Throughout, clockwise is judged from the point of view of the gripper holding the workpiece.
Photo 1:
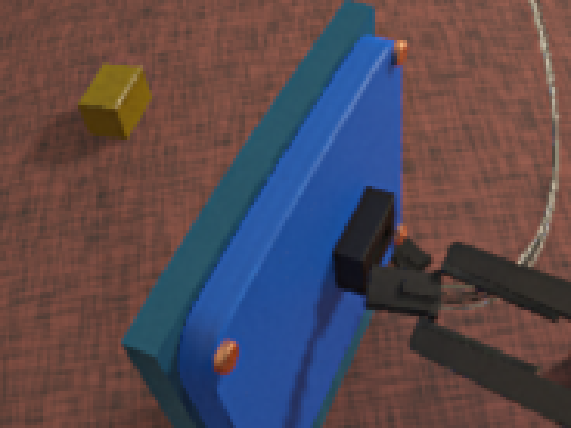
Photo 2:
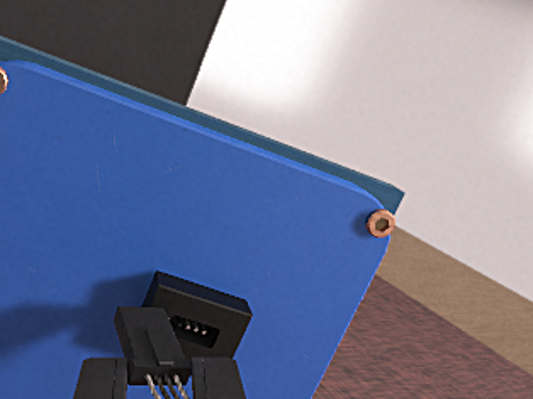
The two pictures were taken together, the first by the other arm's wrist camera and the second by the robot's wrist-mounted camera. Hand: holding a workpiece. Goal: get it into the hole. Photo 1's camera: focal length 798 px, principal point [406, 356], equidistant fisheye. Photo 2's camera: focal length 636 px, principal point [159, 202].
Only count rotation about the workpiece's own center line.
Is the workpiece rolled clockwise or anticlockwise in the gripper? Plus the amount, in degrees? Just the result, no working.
clockwise, 17.2 deg
